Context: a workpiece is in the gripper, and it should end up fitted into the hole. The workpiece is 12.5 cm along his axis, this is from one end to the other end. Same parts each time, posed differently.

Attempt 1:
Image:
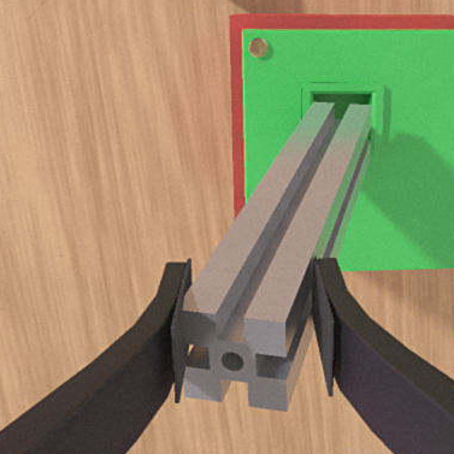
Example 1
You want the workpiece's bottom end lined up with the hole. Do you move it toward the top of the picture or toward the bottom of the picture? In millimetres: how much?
1.0 mm up
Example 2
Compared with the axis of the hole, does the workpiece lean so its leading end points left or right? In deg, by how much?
17° right
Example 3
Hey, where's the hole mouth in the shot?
(342, 123)

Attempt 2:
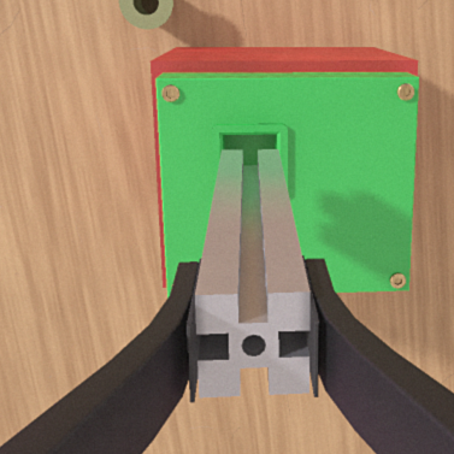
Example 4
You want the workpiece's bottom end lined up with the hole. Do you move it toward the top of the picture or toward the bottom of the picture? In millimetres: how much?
0.0 mm
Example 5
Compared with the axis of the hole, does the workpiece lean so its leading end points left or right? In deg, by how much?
0°
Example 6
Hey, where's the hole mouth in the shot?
(250, 161)

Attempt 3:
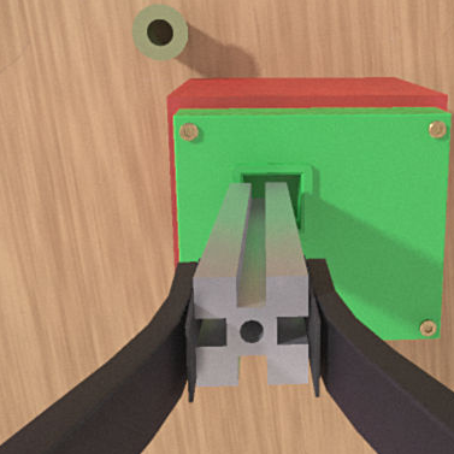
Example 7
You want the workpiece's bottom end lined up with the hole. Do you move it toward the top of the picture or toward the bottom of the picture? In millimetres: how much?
0.7 mm up
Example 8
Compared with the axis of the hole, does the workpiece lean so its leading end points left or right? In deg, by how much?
1° right
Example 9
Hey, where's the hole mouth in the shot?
(272, 203)

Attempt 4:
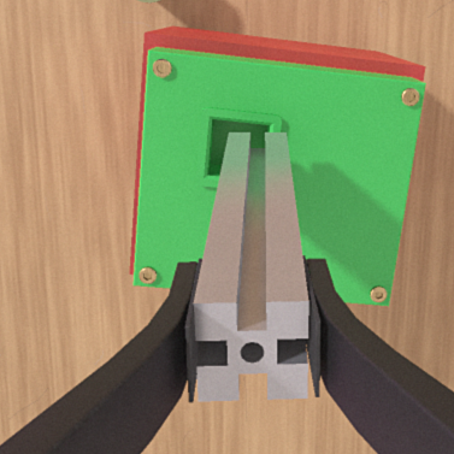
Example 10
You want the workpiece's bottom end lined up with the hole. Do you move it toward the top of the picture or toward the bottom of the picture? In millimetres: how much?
1.1 mm up
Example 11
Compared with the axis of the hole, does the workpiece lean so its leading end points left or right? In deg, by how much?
1° right
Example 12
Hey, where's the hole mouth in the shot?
(238, 151)

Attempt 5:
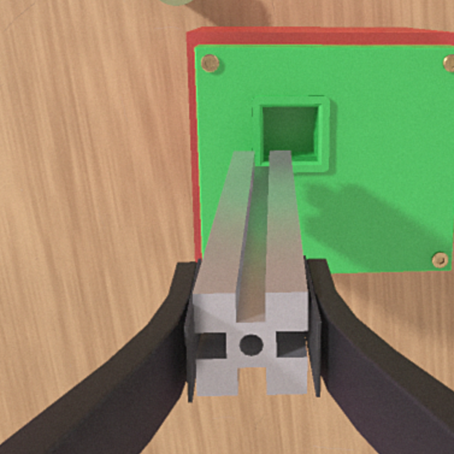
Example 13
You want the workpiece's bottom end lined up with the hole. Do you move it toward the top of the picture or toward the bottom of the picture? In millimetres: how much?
12.2 mm up
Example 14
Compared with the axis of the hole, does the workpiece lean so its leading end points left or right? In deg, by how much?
2° right
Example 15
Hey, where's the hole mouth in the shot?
(291, 135)

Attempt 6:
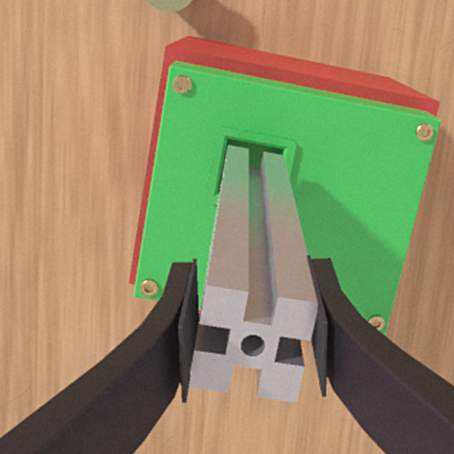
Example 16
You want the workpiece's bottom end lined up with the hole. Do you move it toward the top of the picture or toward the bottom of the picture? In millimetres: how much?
0.4 mm down
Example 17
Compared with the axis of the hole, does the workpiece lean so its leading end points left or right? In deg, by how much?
0°
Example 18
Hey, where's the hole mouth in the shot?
(250, 172)

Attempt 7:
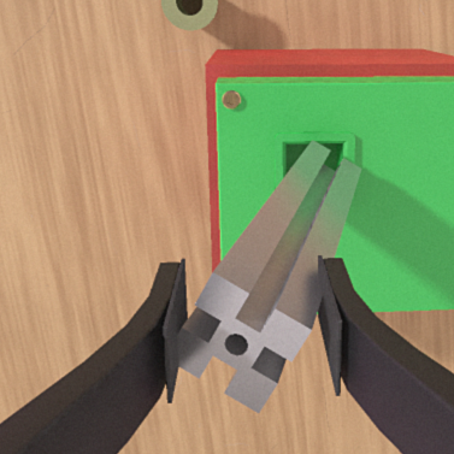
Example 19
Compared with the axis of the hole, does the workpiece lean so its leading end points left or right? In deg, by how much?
13° right
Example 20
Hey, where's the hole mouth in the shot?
(314, 172)

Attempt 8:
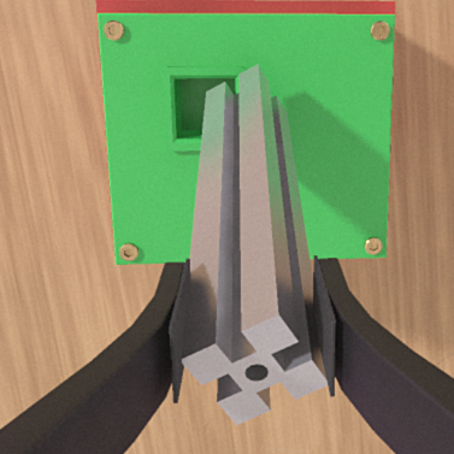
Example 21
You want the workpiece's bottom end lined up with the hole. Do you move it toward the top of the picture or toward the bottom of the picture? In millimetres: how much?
3.2 mm down
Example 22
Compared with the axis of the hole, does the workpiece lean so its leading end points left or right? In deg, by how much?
1° left
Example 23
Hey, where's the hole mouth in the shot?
(205, 109)
